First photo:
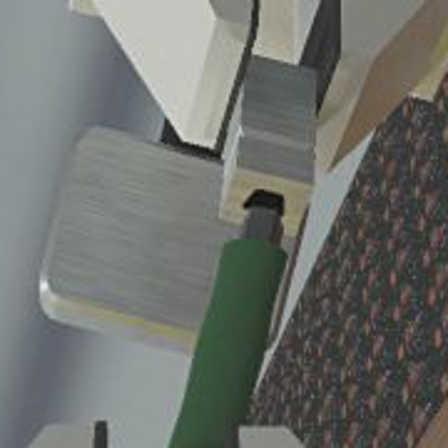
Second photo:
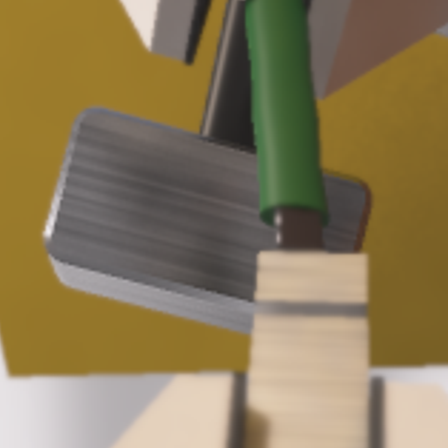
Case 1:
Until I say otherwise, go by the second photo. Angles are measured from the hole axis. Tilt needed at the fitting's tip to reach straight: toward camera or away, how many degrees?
Toward, 10°
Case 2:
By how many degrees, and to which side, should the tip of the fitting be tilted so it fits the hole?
6° to the left
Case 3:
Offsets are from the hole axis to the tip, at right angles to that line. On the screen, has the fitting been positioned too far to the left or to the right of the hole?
It has been positioned too far to the left.
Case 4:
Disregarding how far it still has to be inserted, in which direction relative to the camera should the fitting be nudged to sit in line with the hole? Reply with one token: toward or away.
toward
